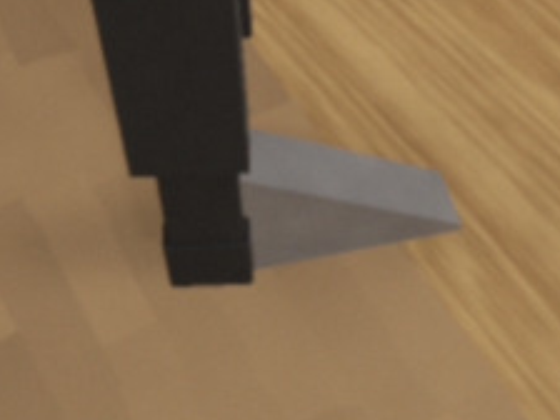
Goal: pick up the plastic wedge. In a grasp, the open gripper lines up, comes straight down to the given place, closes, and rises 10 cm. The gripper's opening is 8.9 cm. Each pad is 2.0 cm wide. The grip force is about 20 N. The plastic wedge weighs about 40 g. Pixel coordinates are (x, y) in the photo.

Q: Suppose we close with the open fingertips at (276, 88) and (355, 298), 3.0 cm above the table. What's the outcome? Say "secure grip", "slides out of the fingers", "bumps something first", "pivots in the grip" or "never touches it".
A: secure grip
